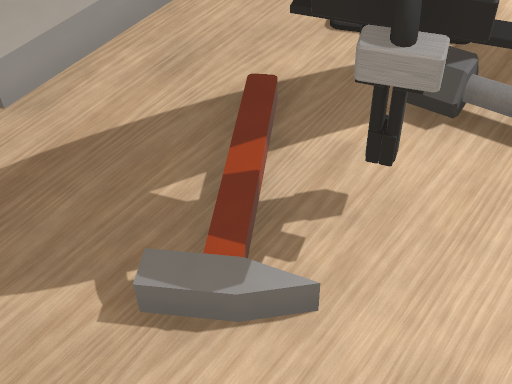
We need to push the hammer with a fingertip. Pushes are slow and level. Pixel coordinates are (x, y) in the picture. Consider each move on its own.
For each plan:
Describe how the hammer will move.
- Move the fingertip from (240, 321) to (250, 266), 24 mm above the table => It slides, and turns counterclockwise by about 30° (seen from above).
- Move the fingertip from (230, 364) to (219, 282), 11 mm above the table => It slides along with almost no turn.
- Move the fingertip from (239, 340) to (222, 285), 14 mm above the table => It slides along with almost no turn.
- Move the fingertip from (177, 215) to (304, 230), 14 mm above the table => It slides, and turns clockwise by about 55° (seen from above).
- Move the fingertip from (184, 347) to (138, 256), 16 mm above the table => It slides, and turns clockwise by about 30° (seen from above).
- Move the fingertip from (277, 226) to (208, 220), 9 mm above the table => It slides, and turns counterclockwise by about 35° (seen from above).
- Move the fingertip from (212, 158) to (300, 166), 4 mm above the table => It slides, and turns clockwise by about 25° (seen from above).
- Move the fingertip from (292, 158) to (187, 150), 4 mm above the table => It slides, and turns counterclockwise by about 30° (seen from above).
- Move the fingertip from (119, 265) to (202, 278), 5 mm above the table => It slides along with almost no turn.
